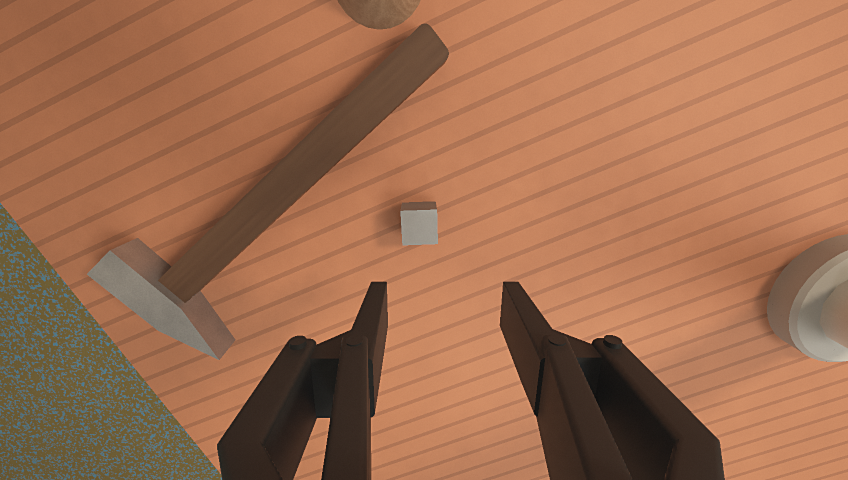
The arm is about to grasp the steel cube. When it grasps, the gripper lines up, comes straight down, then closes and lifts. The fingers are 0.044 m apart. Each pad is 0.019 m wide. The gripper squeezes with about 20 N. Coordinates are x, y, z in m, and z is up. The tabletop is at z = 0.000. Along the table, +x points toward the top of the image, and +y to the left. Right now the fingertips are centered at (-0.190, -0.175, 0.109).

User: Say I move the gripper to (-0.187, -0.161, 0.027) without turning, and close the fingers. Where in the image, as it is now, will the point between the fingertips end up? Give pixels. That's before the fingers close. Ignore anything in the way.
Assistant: (412, 232)

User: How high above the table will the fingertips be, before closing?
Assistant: 0.027 m

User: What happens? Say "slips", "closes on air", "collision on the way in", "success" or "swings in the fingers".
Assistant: closes on air

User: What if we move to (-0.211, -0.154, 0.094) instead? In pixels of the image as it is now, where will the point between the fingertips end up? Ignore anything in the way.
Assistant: (393, 329)

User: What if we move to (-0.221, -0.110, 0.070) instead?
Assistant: (309, 322)
